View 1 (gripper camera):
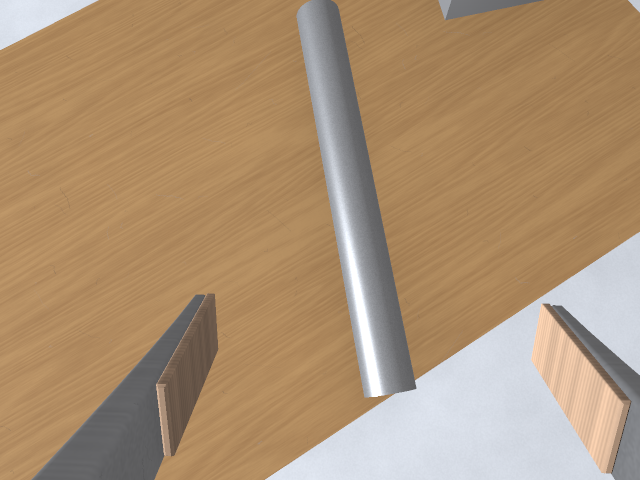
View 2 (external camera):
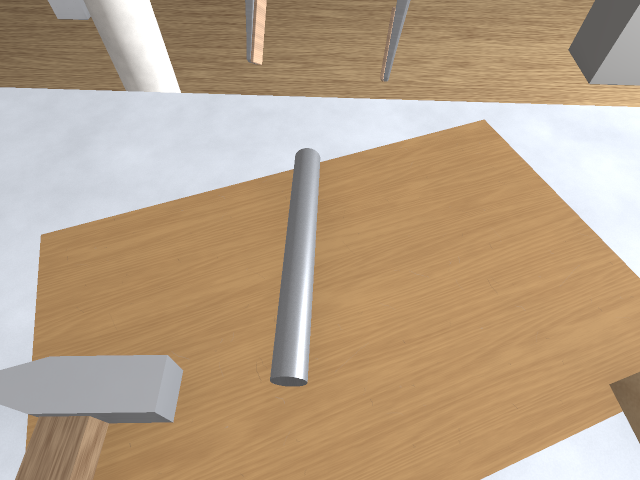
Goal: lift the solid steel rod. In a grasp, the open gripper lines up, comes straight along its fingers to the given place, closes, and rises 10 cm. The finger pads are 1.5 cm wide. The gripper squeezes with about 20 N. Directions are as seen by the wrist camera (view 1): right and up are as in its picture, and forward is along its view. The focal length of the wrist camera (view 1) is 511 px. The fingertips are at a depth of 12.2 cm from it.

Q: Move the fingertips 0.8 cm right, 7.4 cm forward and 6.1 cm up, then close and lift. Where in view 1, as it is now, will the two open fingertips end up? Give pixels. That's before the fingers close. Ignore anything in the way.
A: (276, 133) and (475, 137)

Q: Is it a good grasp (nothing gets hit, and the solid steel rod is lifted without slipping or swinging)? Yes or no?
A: No
